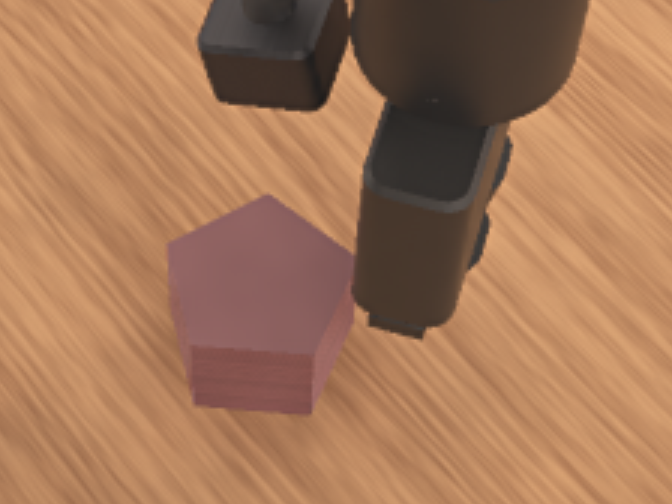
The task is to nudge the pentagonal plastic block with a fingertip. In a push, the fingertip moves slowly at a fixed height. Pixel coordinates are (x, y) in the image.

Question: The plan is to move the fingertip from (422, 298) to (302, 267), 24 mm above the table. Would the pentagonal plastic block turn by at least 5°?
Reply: Yes

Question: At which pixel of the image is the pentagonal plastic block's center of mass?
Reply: (259, 310)

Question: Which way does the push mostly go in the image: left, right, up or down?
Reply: left
